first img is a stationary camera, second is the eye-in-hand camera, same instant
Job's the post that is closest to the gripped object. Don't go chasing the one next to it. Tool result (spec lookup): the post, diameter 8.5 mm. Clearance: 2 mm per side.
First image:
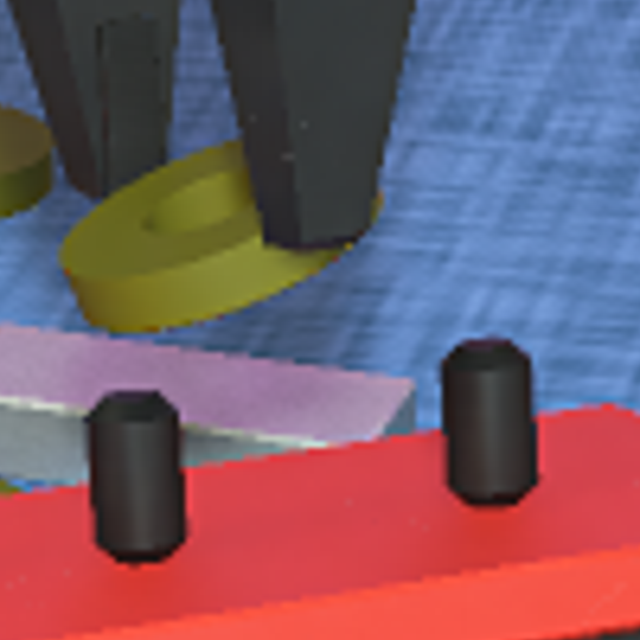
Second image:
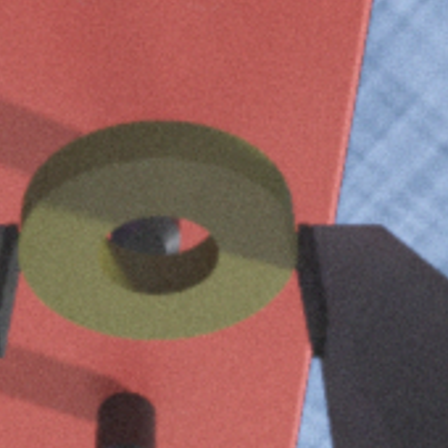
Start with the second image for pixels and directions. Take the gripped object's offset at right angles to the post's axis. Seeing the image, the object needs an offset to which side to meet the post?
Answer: The left
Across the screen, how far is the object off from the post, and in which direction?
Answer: 1.3 mm to the right
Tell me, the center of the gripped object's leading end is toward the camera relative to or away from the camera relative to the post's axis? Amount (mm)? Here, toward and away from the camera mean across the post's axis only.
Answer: 10.3 mm toward
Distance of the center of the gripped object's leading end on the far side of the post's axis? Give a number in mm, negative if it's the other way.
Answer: -10.3
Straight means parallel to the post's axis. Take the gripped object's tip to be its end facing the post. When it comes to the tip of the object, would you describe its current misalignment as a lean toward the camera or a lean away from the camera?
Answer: Toward
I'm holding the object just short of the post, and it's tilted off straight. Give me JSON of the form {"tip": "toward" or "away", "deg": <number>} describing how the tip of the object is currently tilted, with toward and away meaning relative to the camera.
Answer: {"tip": "toward", "deg": 20}
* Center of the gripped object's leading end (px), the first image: (232, 256)
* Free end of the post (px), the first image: (130, 394)
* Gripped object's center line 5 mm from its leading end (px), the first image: (212, 206)
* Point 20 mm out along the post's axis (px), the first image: (114, 172)
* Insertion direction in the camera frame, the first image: [0.08, 0.98, 0.19]
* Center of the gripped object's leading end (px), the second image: (157, 216)
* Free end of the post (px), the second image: (145, 248)
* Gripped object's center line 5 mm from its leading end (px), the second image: (158, 252)
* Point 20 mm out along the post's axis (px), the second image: (143, 344)
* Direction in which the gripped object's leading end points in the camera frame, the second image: [-0.02, -0.75, 0.66]
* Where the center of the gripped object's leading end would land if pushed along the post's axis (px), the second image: (157, 169)
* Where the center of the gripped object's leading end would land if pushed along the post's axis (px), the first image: (241, 379)
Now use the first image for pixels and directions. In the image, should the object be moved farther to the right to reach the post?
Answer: No
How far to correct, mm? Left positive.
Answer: 9.9 mm
